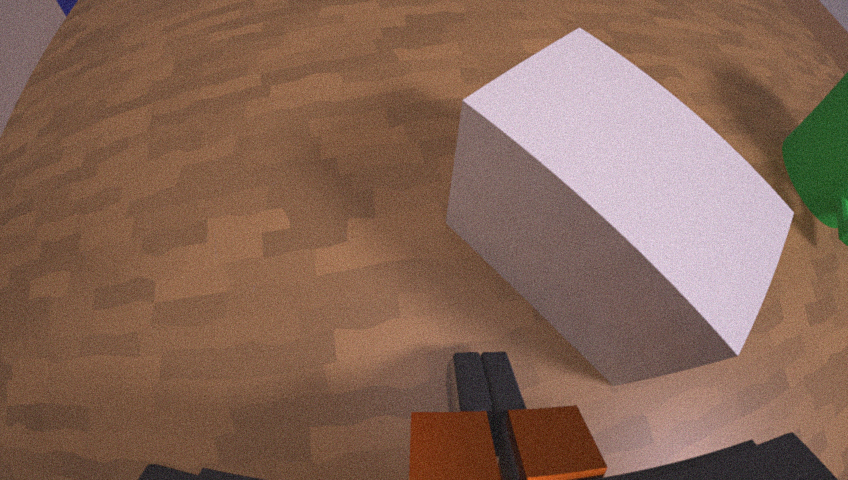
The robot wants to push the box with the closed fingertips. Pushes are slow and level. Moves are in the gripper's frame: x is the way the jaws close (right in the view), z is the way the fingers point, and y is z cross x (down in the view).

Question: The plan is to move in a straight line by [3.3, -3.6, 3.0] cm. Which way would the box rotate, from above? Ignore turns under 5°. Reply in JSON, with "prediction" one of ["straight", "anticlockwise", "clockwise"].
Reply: {"prediction": "clockwise"}
